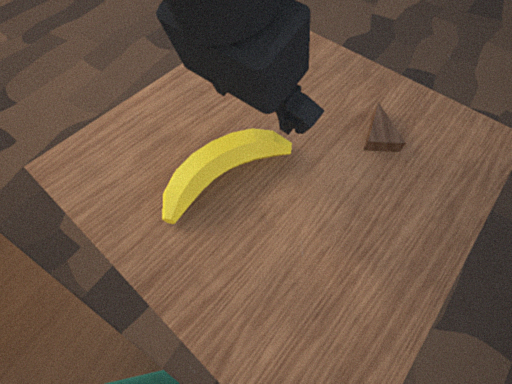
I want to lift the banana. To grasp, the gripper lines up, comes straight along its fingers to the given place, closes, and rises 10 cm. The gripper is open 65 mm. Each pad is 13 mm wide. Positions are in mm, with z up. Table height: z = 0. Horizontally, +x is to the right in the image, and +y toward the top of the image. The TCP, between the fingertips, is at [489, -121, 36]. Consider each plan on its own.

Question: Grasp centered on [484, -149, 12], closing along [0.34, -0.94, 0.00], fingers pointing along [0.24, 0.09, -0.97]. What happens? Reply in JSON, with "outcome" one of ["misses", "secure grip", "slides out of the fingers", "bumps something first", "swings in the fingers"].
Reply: {"outcome": "secure grip"}

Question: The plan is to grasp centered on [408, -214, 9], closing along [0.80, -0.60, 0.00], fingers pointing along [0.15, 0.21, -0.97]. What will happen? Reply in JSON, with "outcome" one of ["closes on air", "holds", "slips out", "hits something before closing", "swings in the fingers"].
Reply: {"outcome": "slips out"}

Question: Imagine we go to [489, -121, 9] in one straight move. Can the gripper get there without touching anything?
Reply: No.

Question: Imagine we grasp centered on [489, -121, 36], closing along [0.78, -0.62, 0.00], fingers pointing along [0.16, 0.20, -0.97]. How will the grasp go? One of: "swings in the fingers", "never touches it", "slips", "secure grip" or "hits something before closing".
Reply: never touches it

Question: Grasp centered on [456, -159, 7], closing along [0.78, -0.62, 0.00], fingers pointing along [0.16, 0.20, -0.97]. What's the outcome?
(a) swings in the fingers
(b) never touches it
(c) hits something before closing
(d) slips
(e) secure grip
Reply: e

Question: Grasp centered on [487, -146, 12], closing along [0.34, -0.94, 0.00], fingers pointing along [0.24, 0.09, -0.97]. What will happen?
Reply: It's held firmly, and lifts cleanly.

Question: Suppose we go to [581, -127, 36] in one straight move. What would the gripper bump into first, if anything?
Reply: Nothing

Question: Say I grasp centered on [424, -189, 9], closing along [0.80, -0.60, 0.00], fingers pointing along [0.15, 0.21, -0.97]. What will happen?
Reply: It's held firmly, and lifts cleanly.

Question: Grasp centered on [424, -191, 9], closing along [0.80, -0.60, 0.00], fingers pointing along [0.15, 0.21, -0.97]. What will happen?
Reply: It's held firmly, and lifts cleanly.

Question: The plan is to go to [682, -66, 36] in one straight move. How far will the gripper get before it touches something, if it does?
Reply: All the way
